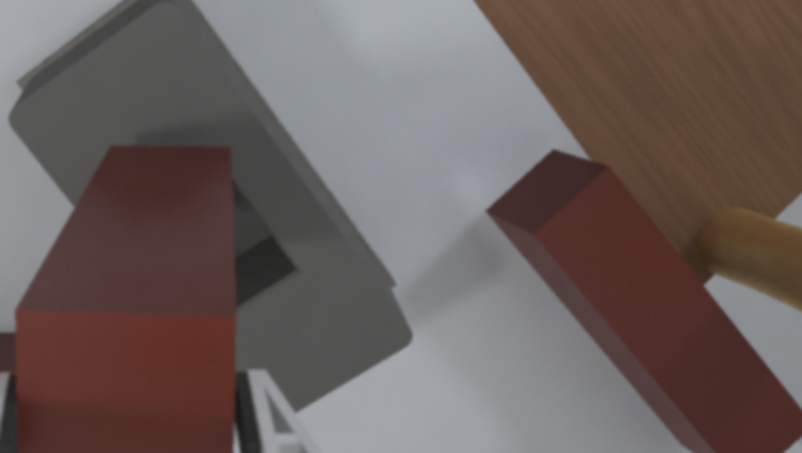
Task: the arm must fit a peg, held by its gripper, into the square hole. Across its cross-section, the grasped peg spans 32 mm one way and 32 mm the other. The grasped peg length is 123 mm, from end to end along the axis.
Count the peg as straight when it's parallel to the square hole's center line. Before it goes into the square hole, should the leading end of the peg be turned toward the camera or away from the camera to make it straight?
toward
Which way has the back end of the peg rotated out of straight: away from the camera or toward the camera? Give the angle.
Toward the camera, 6°
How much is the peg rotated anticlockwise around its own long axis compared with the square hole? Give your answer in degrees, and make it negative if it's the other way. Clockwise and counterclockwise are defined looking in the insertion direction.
-36
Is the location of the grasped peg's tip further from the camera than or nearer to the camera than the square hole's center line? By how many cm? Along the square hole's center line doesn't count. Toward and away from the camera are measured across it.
2.15 cm nearer
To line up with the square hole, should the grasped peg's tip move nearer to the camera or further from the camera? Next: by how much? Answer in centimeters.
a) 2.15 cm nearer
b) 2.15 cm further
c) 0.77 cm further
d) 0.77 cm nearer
b
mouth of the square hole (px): (215, 257)
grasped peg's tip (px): (170, 204)
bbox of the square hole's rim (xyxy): [133, 180, 297, 331]
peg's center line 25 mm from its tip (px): (164, 230)
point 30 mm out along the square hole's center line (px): (219, 305)
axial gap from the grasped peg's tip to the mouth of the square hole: 1.25 cm
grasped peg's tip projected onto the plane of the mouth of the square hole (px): (170, 188)
